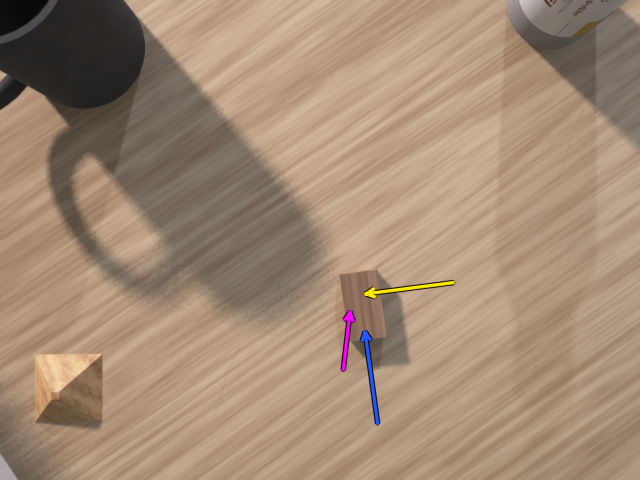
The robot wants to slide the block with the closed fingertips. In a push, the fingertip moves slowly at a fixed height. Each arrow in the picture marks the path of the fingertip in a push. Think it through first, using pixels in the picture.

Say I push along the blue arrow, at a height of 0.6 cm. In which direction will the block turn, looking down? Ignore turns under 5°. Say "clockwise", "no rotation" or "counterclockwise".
Center of mass: (362, 304)
Path: (377, 423) to (365, 332)
The line of the push goes through the center of mass.
That leaves almost no lever to turn it.
Answer: no rotation
